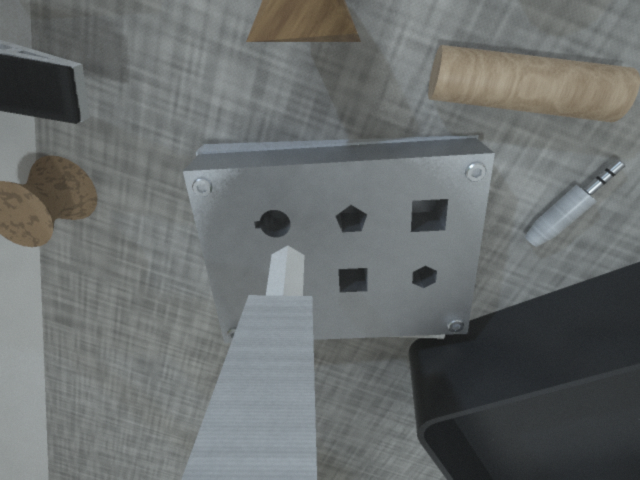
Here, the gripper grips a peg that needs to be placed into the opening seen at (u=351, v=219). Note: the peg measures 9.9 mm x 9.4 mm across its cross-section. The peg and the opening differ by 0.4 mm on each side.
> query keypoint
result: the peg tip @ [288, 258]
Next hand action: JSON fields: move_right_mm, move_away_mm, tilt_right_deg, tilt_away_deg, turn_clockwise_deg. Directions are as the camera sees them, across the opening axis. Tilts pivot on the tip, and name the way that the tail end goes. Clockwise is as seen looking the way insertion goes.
{"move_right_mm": 20.1, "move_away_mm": -4.2, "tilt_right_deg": -1, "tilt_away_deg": -8, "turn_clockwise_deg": -5}
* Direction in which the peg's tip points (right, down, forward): [-0.01, -0.60, 0.80]
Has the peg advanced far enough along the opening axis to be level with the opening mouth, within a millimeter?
No
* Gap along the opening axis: 19 mm
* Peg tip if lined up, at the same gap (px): [355, 248]
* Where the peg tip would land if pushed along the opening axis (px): [292, 229]
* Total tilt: 7.7°
